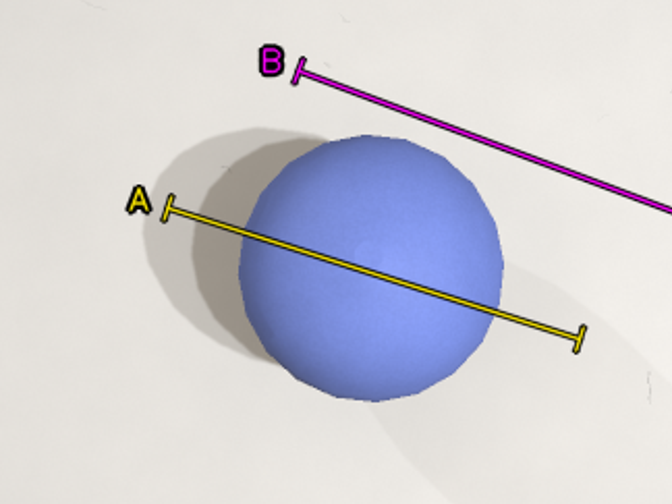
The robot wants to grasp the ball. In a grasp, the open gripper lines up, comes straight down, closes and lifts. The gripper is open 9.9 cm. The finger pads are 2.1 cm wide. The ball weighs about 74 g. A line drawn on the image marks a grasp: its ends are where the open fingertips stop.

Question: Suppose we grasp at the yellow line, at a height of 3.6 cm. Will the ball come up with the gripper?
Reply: Yes
